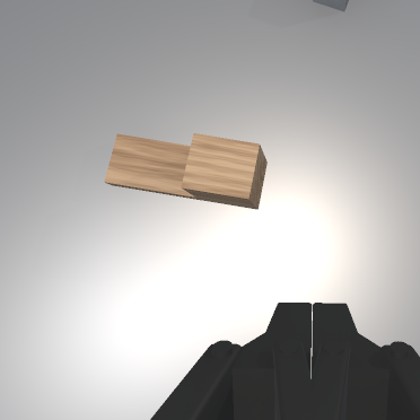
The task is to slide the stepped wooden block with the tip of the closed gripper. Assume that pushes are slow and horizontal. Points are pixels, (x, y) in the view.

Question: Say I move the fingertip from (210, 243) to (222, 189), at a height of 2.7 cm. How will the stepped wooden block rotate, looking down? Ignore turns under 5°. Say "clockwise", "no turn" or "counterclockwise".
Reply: counterclockwise
